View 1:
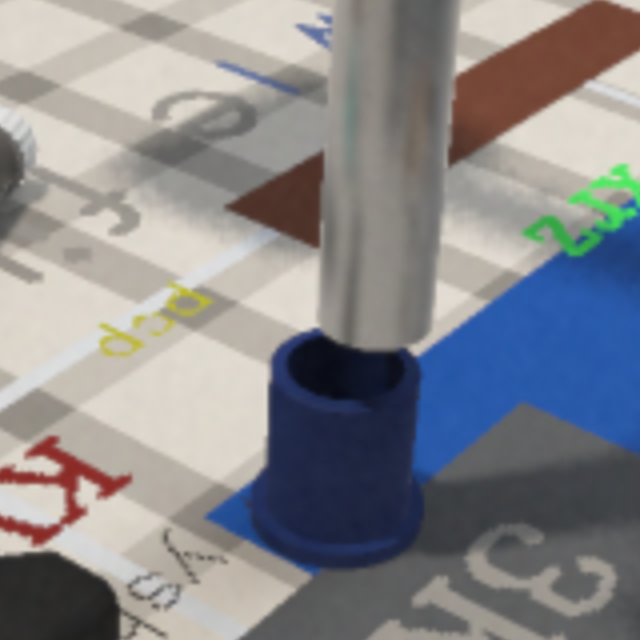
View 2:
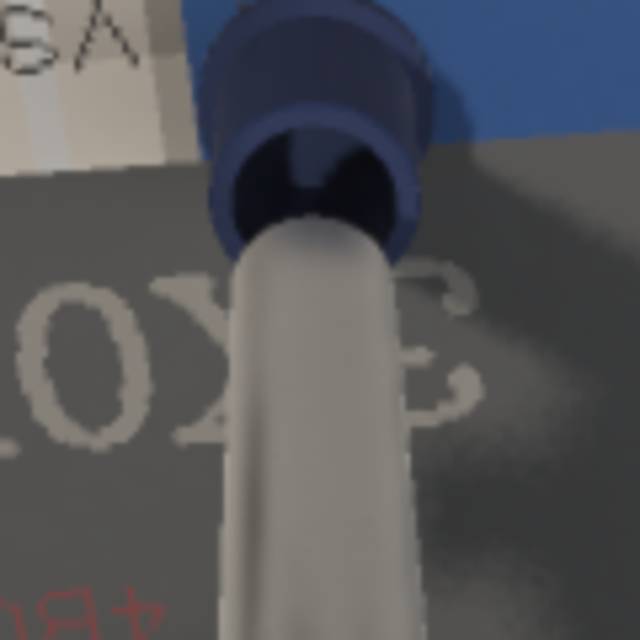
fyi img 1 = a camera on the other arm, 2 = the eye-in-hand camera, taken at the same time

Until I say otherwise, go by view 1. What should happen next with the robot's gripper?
Tilt the held pipe's rear end 2.0 deg nearer to the camera, pivoting on its tip. Move the held pipe 3 mm to the left and 3 mm further from the camera. Then slide it straight in.

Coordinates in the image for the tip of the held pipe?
(375, 319)

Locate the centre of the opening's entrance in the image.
(345, 366)

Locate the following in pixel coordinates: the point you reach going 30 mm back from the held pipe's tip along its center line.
(390, 92)

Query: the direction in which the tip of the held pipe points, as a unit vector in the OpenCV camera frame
[-0.10, 0.81, 0.58]

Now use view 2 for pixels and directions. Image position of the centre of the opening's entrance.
(314, 204)

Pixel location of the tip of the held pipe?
(312, 292)

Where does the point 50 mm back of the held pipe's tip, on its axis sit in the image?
(321, 596)

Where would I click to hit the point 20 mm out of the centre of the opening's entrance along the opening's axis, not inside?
(312, 307)

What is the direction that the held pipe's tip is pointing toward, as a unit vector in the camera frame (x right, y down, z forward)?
[-0.05, -0.56, 0.82]

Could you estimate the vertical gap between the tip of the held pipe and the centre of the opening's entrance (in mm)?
9 mm

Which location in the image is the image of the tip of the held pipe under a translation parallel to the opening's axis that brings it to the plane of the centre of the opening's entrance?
(313, 247)

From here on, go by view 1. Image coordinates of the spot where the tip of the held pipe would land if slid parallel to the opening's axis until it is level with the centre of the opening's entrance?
(370, 380)
